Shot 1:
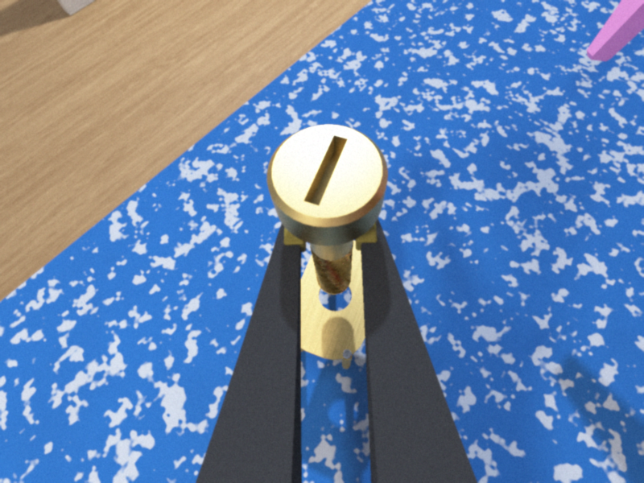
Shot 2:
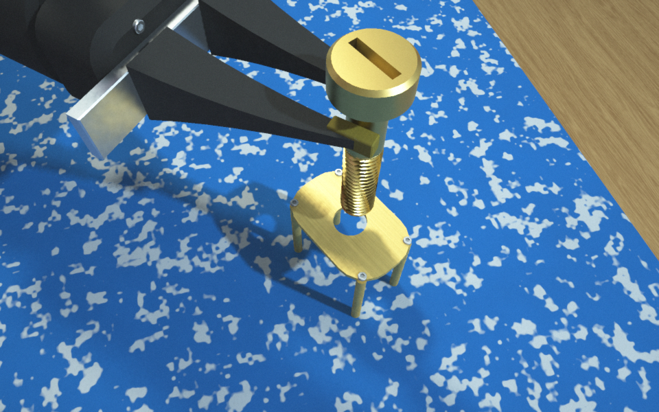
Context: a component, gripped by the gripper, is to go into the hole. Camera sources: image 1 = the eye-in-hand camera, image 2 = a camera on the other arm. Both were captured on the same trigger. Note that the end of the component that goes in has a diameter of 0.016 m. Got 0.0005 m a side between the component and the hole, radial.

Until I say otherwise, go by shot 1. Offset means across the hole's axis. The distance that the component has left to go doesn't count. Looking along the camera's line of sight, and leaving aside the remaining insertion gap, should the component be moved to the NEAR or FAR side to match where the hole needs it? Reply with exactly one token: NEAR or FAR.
NEAR

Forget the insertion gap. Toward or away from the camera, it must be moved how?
Toward the camera
